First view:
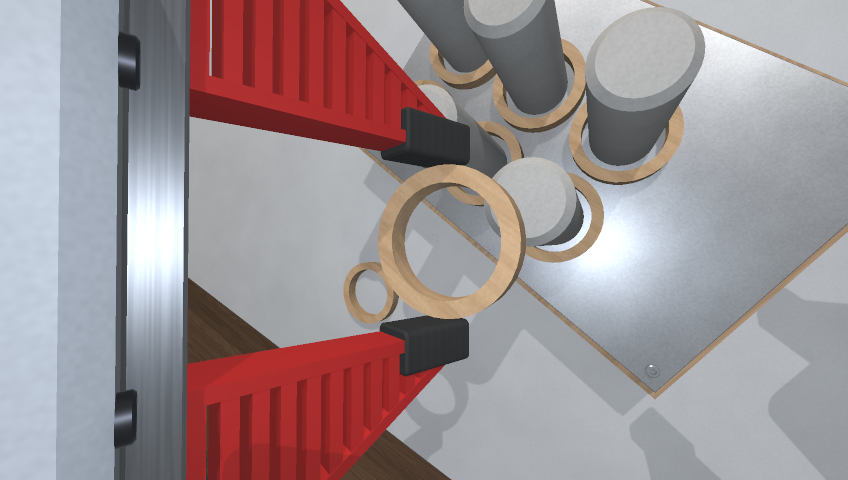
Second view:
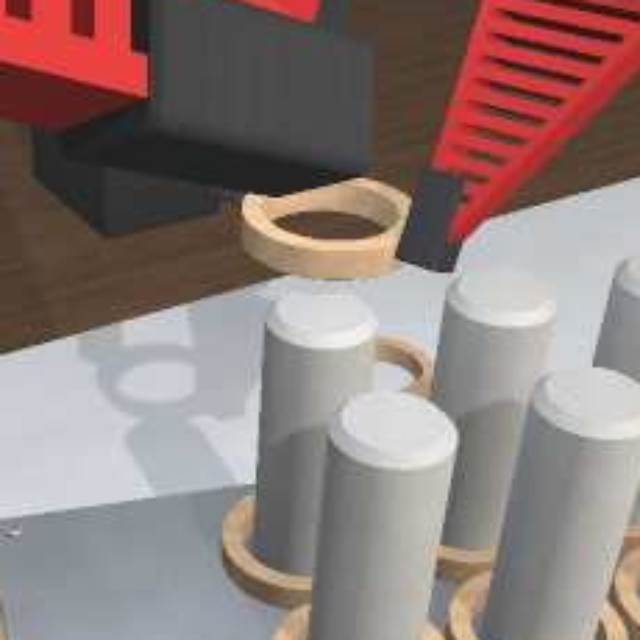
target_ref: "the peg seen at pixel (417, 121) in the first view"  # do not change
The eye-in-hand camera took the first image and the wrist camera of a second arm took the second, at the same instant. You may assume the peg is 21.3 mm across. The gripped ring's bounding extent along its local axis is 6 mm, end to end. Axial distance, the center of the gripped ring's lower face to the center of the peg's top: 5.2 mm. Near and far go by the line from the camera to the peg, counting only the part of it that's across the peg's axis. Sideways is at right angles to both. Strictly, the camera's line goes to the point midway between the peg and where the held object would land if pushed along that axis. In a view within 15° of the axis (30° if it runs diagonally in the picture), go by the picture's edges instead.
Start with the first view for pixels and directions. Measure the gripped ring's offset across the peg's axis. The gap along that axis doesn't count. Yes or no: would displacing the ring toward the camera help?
No
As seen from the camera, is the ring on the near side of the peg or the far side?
near
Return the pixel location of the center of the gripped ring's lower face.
(452, 241)
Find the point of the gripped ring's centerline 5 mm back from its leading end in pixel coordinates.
(444, 241)
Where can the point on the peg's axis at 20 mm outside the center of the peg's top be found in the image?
(375, 92)
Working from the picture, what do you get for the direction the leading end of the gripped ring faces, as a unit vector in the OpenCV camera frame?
[0.45, 0.01, 0.90]
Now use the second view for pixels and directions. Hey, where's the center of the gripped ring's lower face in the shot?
(328, 239)
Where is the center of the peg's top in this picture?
(502, 290)
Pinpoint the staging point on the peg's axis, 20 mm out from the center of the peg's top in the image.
(520, 193)
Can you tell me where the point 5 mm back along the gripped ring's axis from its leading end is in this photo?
(330, 216)
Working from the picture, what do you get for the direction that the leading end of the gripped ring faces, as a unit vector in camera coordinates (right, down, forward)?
[-0.02, 0.81, 0.59]
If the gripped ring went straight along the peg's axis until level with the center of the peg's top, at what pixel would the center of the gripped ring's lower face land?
(326, 263)
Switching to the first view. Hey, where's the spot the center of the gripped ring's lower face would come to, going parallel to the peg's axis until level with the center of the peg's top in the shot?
(460, 241)
